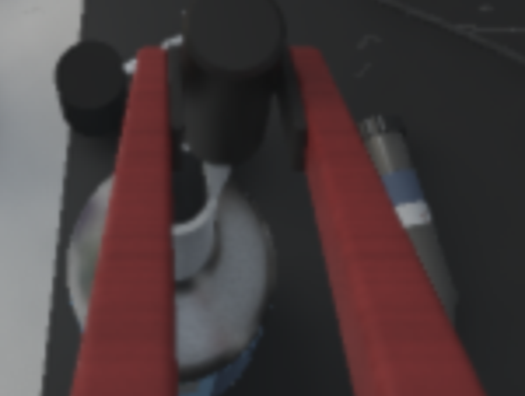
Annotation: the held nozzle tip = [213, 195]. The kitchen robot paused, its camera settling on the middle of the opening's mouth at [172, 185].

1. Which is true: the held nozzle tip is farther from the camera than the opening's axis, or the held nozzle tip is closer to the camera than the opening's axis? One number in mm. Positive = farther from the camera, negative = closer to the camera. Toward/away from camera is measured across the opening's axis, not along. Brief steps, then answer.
Tip at [213, 195], opening at [172, 185]
Gap along the axis ≈ 4.8 mm
Pushed straight in, it lands at [212, 201]
Its miss has a component of 12.0 px closer to the camera
Scale that way ≈ 4.81 px/mm
Offset = 12.0 / 4.81 = 2.5 mm
Answer: -2.5
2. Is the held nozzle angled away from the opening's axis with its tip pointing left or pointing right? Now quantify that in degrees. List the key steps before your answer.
Tip at [213, 195]
50 mm back along its center line: [224, 110]
If it were straight, that would be at [224, 110]
The difference has a component of 0.9 px left
At about 5.87 px/mm, that's 0.9 / 5.87 = 0.2 mm
Its upper end leans asin(0.2 / 50) = 0° that way
Answer: 0°
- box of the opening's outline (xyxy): [134, 147, 210, 225]
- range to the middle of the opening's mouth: 22.9 cm
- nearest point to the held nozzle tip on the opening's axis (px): [172, 178]
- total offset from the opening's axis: 9.2 mm
